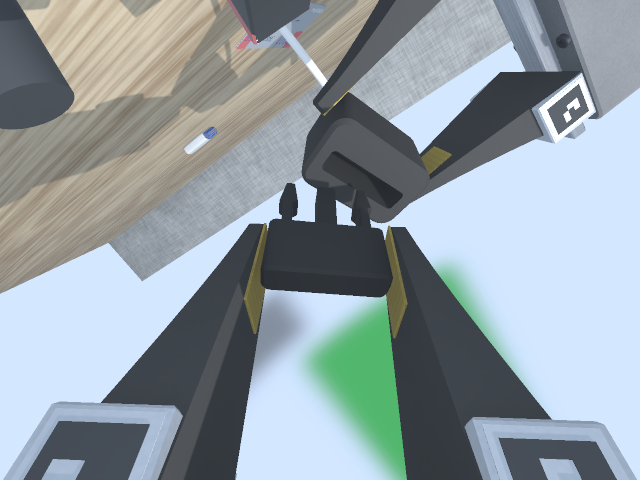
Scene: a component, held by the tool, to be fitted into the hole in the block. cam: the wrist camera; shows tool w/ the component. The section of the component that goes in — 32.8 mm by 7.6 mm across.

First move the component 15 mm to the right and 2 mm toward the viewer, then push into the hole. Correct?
No. Twist the component 26° clockwise, as seen from its back end. Then make that move, and push it straight in.
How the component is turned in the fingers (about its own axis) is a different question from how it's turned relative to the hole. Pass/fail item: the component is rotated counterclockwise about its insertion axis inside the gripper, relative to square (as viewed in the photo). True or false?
False
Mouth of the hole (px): (363, 181)
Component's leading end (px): (324, 195)
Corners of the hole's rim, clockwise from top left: (334, 149), (404, 194), (389, 210), (320, 168)
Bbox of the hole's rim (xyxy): [320, 149, 404, 210]
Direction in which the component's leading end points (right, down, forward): [0.00, -0.69, 0.72]
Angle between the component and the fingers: 2°
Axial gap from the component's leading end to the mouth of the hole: 5 mm
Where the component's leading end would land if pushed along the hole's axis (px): (325, 188)
